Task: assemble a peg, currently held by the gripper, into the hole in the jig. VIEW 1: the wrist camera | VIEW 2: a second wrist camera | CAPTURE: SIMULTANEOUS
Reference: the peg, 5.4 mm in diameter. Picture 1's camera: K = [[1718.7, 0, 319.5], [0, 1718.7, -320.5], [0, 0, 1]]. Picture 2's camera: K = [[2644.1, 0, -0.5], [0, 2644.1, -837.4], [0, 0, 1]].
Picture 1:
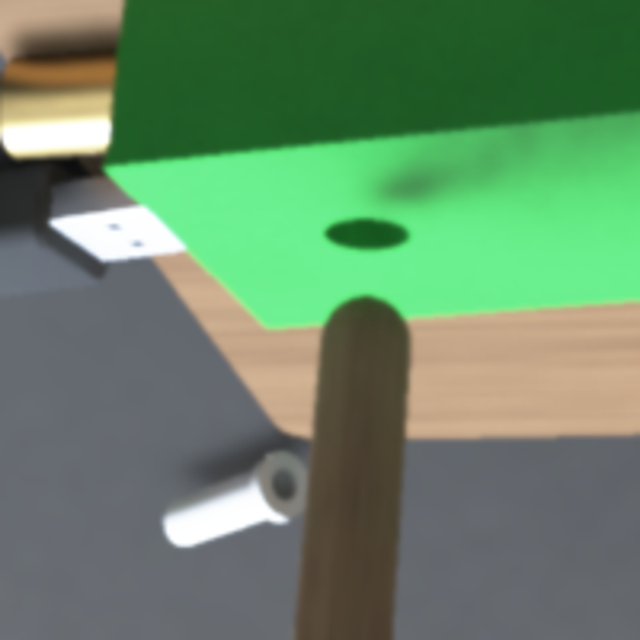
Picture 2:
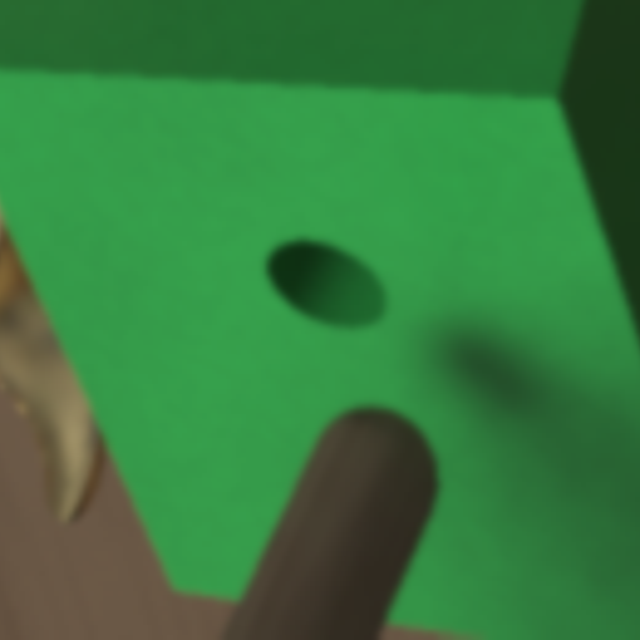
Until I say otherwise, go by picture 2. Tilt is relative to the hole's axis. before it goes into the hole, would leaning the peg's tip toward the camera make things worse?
no
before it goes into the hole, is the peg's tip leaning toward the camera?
no
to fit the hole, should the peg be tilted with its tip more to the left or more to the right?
left
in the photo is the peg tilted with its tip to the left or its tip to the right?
right
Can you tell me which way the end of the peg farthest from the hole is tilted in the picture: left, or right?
Left
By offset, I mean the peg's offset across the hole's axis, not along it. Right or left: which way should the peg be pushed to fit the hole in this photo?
It should be pushed to the left.
